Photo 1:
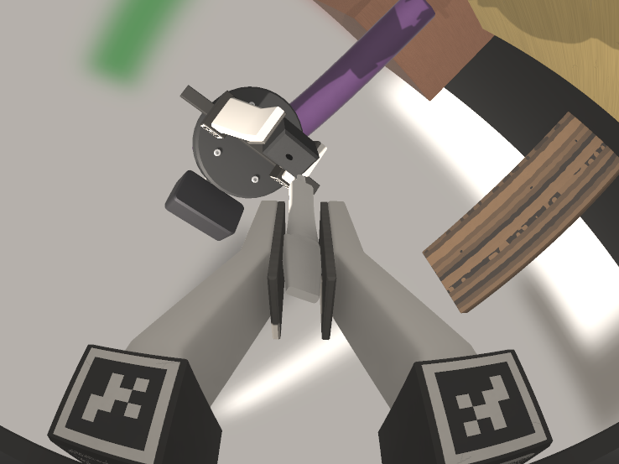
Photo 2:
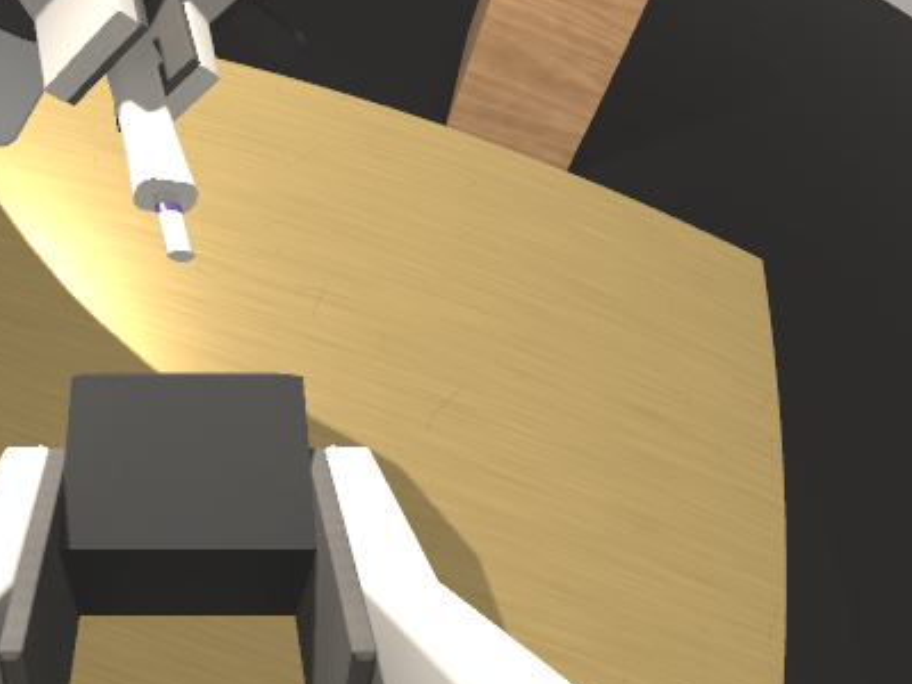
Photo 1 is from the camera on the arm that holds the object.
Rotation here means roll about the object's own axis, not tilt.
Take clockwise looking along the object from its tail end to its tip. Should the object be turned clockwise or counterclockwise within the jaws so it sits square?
Counterclockwise

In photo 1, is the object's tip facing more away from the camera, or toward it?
Away
